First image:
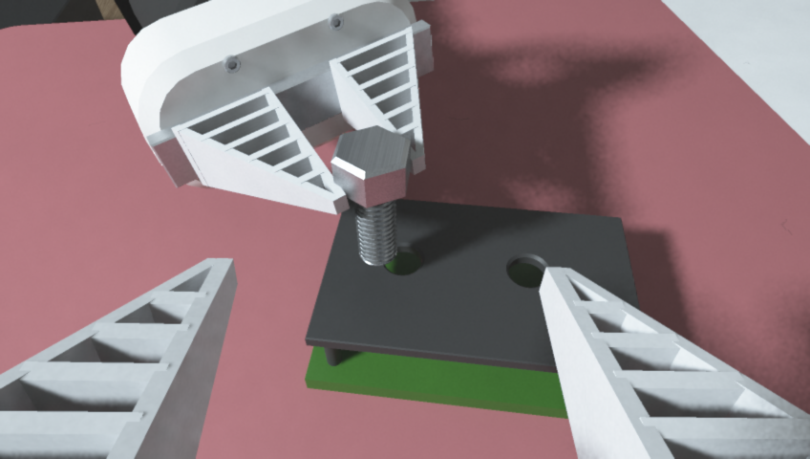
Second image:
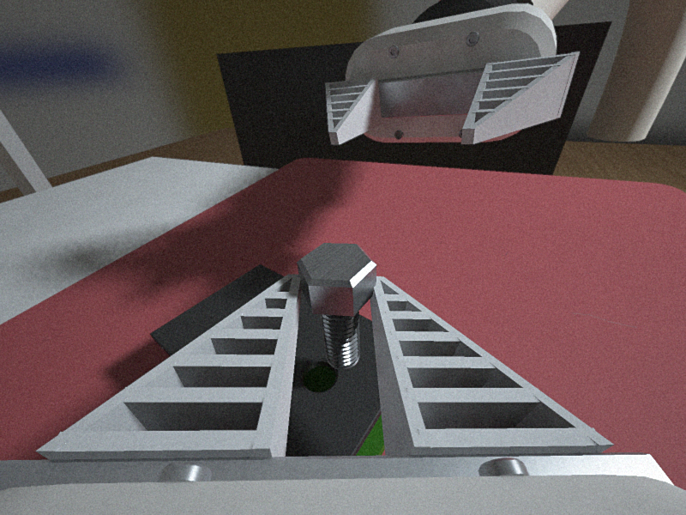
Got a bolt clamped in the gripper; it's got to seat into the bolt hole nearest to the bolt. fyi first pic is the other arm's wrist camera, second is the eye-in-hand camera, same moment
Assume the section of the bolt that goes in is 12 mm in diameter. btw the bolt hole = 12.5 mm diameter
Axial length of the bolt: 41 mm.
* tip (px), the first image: (378, 252)
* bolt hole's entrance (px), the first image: (403, 258)
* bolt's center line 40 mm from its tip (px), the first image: (371, 150)
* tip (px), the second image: (342, 355)
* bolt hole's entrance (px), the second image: (318, 374)
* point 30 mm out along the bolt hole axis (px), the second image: (309, 317)
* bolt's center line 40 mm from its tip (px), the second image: (335, 262)
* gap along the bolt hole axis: 9.7 mm
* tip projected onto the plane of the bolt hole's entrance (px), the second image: (344, 371)
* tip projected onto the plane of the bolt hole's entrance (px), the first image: (379, 271)

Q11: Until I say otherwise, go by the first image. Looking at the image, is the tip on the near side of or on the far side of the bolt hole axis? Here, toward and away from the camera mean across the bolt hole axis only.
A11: near side
